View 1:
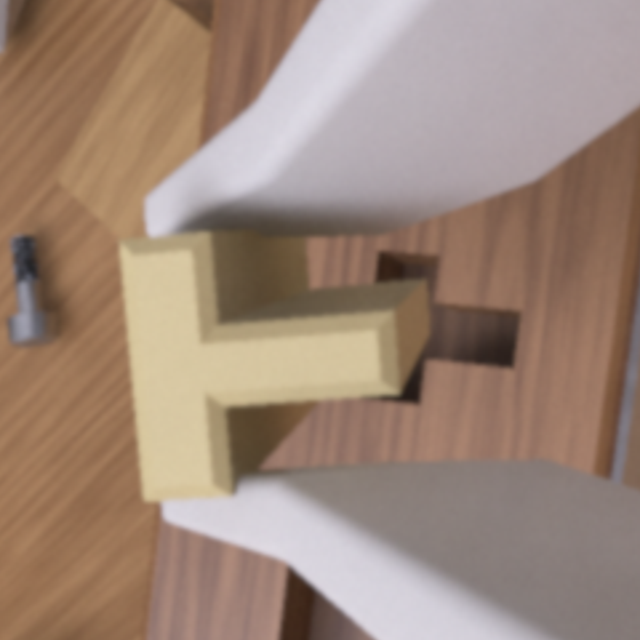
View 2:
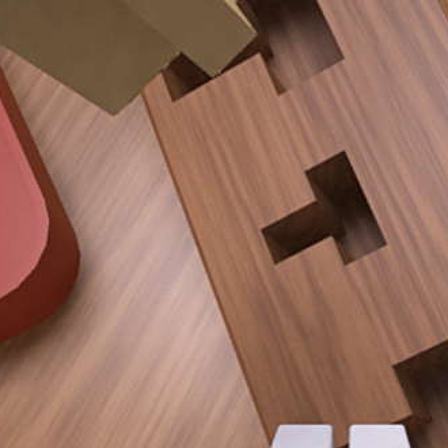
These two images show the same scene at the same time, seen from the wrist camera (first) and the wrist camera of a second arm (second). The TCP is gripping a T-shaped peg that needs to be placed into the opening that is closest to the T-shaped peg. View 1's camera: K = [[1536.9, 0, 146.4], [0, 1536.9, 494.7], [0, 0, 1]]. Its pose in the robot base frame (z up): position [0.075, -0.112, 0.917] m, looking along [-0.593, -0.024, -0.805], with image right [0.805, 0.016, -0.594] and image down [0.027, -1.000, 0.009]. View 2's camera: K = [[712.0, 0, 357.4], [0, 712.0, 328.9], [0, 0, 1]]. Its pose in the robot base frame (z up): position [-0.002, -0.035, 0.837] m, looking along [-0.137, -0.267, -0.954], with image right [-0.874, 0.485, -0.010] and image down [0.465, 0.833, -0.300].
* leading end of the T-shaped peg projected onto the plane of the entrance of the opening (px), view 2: (323, 213)
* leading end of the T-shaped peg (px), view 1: (339, 313)
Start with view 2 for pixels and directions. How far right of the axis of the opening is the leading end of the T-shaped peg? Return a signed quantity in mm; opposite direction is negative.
1.5
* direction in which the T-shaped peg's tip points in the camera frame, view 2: [0.44, 0.21, 0.87]
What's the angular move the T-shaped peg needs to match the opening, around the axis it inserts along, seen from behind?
10.5 degrees clockwise
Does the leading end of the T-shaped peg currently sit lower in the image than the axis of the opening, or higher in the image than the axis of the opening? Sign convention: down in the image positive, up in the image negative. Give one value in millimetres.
-1.6
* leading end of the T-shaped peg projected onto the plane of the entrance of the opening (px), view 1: (427, 336)
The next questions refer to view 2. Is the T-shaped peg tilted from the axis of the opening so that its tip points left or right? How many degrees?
right, 10.0 degrees
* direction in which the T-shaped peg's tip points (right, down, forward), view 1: [0.21, -0.17, 0.96]
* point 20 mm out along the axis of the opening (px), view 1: (417, 324)
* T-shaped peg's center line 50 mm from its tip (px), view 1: (281, 350)
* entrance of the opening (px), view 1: (442, 332)
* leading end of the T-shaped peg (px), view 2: (168, 49)
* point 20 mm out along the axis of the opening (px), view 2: (276, 182)
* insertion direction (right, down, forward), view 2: [0.27, 0.18, 0.94]
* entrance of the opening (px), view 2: (315, 222)
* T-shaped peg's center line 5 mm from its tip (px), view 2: (138, 25)
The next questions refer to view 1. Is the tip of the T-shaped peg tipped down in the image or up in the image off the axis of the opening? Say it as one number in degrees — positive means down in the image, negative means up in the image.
-6.9
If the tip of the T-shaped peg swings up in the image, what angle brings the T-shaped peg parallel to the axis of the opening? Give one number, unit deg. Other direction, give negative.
-6.9
